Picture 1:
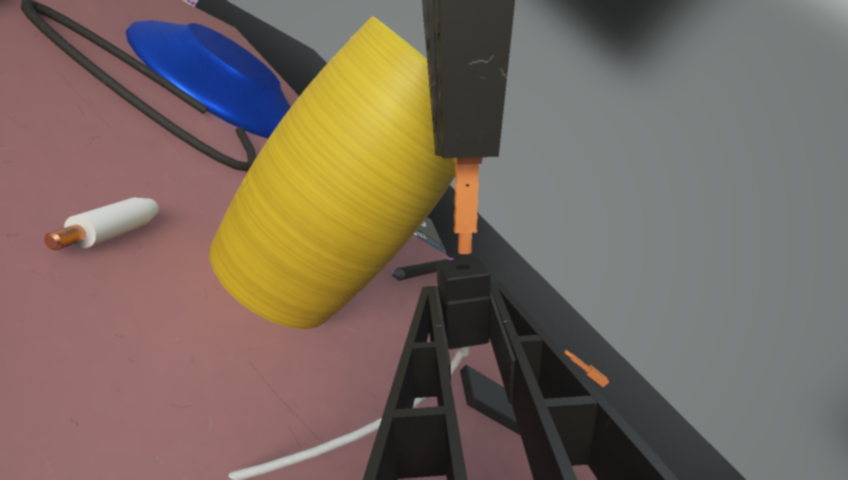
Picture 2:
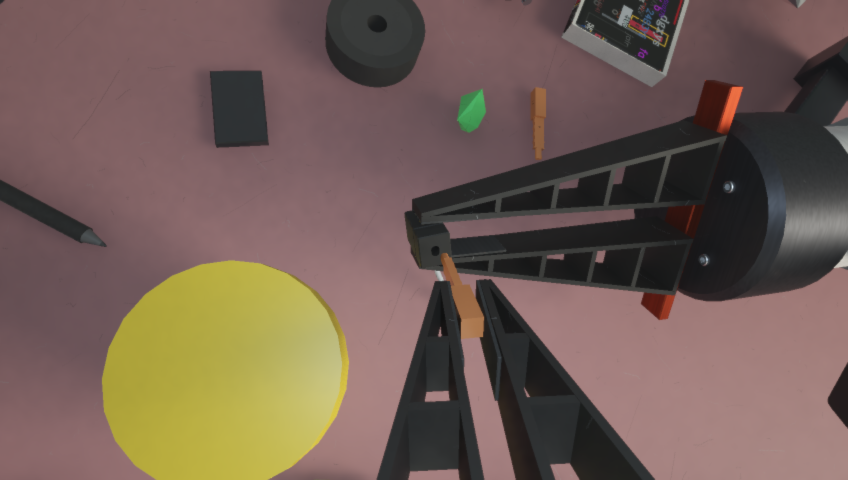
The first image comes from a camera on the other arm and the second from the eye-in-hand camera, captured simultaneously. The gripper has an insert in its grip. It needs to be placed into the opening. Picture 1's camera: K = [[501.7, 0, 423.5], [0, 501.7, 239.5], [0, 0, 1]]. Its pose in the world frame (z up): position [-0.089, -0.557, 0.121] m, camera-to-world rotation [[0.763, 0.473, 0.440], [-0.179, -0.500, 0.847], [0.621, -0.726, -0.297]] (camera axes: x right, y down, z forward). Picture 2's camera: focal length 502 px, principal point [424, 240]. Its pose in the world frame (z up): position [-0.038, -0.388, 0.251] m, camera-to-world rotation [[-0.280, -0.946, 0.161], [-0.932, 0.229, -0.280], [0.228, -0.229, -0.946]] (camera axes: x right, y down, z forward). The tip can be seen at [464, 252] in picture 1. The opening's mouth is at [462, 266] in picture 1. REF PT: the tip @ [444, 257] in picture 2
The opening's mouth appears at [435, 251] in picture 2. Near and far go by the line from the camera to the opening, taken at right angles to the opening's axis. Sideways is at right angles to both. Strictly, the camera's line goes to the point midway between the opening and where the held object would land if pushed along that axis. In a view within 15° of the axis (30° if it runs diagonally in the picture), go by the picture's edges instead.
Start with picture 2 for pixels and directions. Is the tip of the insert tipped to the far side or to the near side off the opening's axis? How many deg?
far side, 5°

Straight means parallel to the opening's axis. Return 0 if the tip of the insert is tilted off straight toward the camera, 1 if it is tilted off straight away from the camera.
1

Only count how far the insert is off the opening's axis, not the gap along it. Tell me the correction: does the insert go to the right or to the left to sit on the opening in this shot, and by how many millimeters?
To the left, 1.7 millimeters

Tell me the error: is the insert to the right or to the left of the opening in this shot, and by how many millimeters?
To the right, 1.7 millimeters

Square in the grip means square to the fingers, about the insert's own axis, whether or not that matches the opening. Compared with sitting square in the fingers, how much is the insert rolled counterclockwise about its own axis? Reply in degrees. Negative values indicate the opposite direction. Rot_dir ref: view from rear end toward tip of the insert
0

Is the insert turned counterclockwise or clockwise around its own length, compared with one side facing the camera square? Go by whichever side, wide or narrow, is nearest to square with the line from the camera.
clockwise
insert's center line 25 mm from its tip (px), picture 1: [467, 162]
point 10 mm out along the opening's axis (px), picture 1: [462, 234]
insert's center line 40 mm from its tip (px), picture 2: [469, 322]
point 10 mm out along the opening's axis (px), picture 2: [443, 264]
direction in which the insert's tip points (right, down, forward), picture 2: [-0.14, -0.42, 0.89]
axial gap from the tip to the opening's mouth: 5.4 mm
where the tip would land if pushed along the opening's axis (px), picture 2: [440, 250]
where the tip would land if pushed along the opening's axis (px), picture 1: [464, 269]
